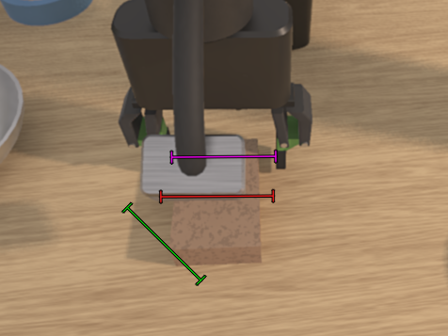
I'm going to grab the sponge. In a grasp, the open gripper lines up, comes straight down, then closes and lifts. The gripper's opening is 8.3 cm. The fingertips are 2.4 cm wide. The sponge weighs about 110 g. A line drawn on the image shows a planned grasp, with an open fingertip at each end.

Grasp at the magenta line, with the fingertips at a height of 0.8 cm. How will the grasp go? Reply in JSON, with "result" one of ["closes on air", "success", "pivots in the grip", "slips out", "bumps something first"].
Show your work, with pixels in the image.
Open fingertips: [171, 157] and [275, 156]
Way in: clear.
The fingers overlap it by 1.7 cm from their tips.
Width at the pads: 5.9 cm
Once gripped, the pads press on it head-on.
Weight: about 110 g
Center of mass: [218, 199], 4.1 cm horizontally from the middle of where it's gripped
The pads can hold that.
Answer: {"result": "success"}
